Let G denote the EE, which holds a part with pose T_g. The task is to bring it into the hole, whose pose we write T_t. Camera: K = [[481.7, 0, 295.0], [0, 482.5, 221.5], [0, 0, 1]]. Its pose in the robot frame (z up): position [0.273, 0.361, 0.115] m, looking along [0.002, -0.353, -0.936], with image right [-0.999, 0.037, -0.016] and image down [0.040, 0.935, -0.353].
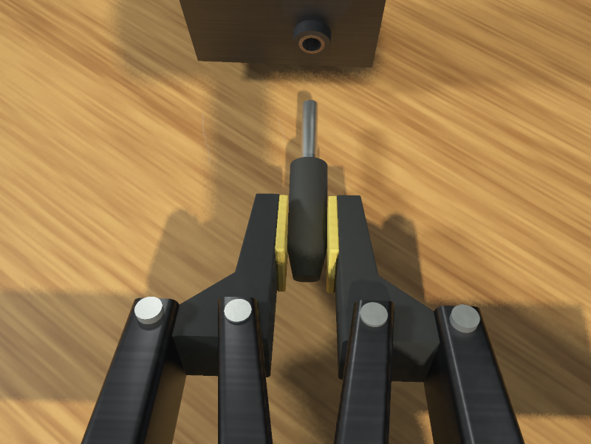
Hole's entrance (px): [311, 44]
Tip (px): [310, 102]
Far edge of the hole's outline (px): [311, 51]
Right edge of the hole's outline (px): [321, 45]
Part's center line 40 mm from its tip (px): [306, 254]
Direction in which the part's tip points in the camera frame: [0.03, -0.93, 0.37]
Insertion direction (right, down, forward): [0.06, -0.93, 0.35]
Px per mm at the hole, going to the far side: 2.9
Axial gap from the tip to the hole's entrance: 11.3 mm
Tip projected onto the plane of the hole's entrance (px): [312, 65]
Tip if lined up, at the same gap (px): [309, 83]

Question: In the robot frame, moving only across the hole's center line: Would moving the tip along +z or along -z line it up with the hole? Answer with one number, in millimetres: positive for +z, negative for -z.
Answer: 8.0

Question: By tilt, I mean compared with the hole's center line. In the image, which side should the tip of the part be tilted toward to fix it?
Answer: Right

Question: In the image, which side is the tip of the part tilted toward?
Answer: Left

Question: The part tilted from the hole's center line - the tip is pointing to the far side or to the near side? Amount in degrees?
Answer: Far side, 1°

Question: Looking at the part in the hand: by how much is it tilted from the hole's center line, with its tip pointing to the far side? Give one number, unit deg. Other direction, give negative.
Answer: 1

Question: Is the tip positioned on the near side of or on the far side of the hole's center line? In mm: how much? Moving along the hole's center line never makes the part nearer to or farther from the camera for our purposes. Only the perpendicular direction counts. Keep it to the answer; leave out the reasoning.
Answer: Far side, 8.0 mm

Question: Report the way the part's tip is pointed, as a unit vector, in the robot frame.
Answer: [-0.07, -1.00, -0.02]

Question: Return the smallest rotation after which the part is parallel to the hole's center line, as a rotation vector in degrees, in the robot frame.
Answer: [-1, 0, -2]
